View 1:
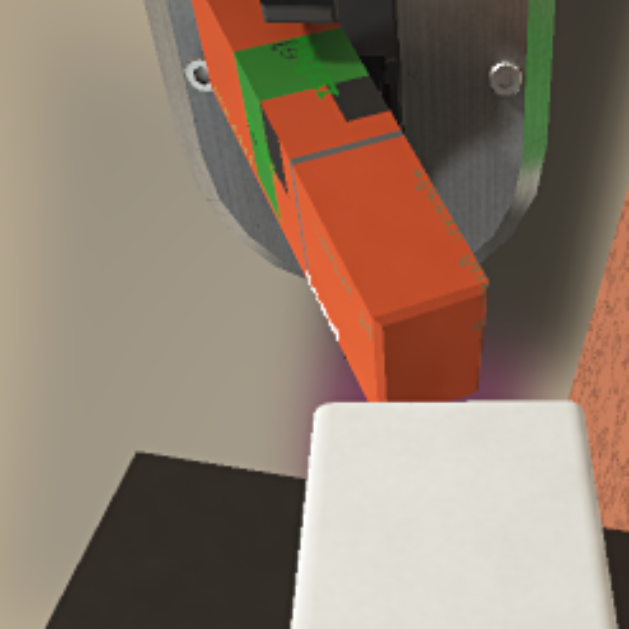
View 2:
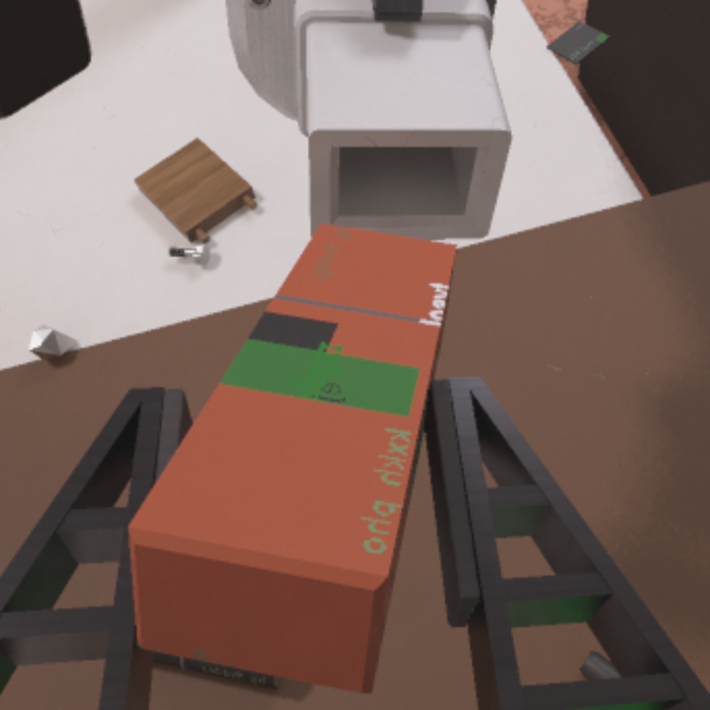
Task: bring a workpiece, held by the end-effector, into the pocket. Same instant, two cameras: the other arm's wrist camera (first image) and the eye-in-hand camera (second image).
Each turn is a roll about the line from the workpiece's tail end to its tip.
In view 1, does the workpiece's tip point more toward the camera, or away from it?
toward
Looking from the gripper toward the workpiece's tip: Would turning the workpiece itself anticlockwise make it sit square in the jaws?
yes
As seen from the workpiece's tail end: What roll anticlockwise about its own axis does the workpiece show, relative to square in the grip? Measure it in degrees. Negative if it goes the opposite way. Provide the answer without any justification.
-3.9
